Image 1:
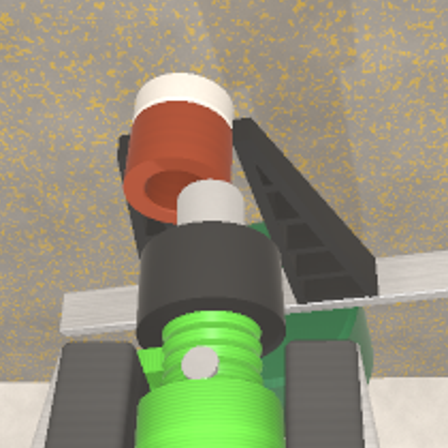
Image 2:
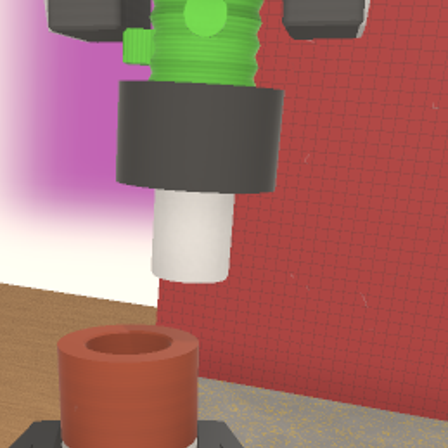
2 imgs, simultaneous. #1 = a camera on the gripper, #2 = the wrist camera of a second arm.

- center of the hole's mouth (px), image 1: [177, 192]
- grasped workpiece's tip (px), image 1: [210, 199]
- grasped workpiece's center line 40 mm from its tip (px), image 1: [212, 406]
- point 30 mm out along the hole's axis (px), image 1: [164, 326]
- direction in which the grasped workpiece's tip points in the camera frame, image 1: [-0.07, -0.82, 0.57]
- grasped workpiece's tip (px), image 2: [189, 275]
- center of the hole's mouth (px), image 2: [128, 341]
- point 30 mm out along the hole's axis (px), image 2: [124, 134]
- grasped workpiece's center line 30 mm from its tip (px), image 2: [202, 70]
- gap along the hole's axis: 0.0087 m
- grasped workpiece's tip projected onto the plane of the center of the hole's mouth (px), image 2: [189, 329]
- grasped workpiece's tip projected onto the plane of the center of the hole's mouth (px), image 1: [213, 163]
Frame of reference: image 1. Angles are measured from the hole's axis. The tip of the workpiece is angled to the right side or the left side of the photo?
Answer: It is angled to the left side.
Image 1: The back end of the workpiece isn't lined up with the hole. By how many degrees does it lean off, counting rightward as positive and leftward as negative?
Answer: +3°
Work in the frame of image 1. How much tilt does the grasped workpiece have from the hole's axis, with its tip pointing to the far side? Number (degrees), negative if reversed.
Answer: 1
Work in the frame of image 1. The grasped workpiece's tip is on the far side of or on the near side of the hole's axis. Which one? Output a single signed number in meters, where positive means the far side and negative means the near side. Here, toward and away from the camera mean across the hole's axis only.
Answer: -0.0099
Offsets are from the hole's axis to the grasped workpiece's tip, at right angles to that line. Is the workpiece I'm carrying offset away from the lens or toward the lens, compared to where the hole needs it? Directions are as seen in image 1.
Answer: It's offset toward the lens.
